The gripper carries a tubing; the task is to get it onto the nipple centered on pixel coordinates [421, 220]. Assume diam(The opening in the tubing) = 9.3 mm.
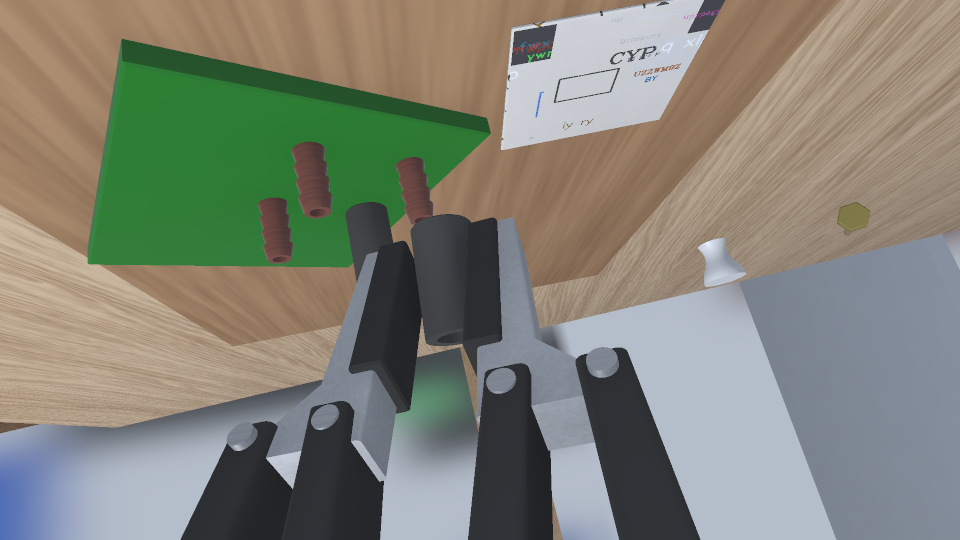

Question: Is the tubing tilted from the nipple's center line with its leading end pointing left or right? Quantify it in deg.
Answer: 3.3° right
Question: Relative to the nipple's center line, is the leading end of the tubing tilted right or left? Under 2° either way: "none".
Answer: Right
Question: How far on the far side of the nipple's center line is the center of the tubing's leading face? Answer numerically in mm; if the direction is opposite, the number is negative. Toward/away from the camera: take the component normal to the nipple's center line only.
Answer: -32.9
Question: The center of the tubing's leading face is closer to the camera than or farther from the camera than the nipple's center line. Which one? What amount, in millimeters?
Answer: 32.9 mm closer
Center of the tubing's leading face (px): (440, 227)
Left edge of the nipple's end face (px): (410, 222)
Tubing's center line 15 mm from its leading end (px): (450, 287)
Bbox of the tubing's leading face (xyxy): [410, 213, 471, 240]
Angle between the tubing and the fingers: 34.7°
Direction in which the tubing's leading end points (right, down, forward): [-0.16, -0.93, 0.33]
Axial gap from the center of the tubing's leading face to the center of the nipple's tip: 17.1 mm
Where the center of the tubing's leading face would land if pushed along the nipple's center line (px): (426, 163)
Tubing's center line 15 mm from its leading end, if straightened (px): (454, 287)
